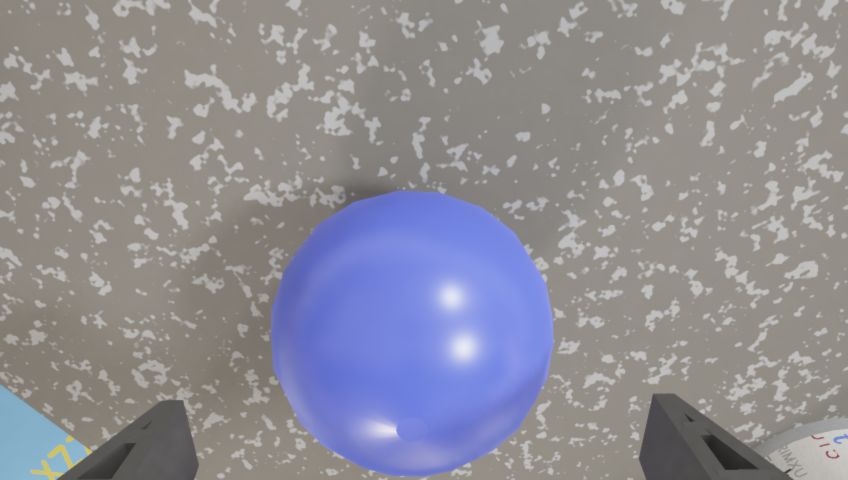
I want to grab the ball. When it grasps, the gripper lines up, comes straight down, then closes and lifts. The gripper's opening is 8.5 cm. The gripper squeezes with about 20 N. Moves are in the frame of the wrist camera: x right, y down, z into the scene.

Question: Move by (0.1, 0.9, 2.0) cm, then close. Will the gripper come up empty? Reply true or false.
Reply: true
